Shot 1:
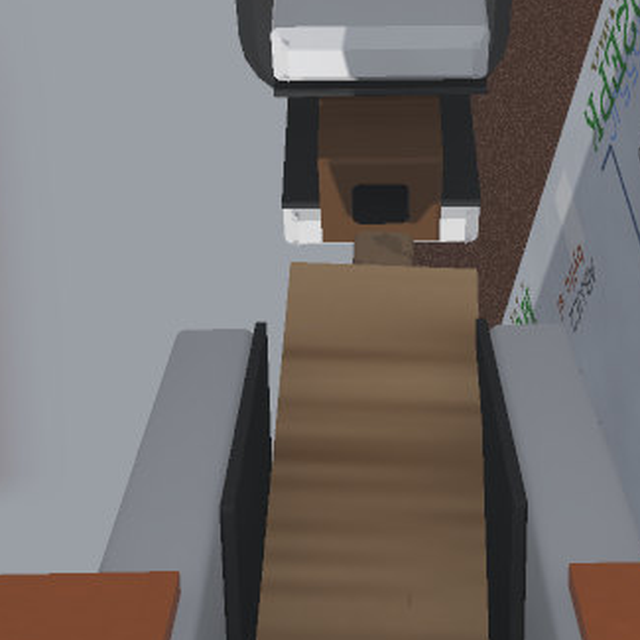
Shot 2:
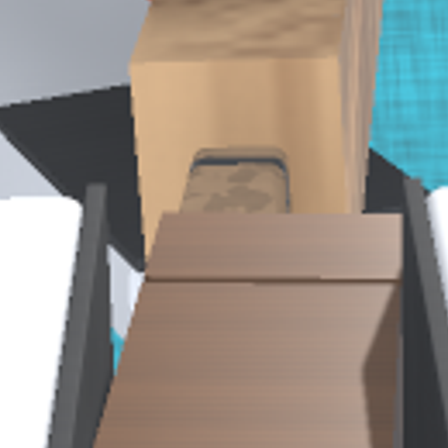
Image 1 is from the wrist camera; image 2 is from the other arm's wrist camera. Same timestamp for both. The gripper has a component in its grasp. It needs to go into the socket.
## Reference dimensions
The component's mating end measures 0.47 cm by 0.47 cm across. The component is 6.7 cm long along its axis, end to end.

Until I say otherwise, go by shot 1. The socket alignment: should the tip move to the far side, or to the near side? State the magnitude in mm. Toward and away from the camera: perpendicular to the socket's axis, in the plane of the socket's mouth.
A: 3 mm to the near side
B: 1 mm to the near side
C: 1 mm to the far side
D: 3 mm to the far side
D
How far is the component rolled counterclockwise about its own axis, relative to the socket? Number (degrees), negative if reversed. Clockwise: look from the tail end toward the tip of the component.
-2
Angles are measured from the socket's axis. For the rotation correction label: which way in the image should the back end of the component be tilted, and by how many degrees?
Right, 2°
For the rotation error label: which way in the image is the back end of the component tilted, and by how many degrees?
Left, 2°
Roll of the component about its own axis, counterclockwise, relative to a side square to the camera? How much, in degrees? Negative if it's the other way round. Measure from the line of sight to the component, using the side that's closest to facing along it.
-1
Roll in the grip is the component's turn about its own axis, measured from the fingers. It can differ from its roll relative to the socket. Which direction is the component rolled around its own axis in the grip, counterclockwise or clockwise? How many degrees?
2° clockwise
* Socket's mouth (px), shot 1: x=380, y=204
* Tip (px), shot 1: x=383, y=250
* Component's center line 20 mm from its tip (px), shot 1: x=376, y=467
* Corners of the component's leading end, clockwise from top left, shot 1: x=354, y=229, x=414, y=232, x=411, y=270, x=353, y=268
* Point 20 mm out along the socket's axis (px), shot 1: x=385, y=397
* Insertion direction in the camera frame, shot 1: [-0.03, -0.73, 0.69]
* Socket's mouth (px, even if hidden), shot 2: x=285, y=319
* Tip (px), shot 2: x=231, y=244
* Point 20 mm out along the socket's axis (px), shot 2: x=311, y=147
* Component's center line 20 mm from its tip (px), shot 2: x=265, y=80
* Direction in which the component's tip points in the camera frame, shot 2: [-0.06, 0.34, -0.94]
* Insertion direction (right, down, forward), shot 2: [-0.05, 0.30, -0.95]
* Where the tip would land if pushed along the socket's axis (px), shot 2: x=214, y=320
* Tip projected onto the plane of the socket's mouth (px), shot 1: x=381, y=178
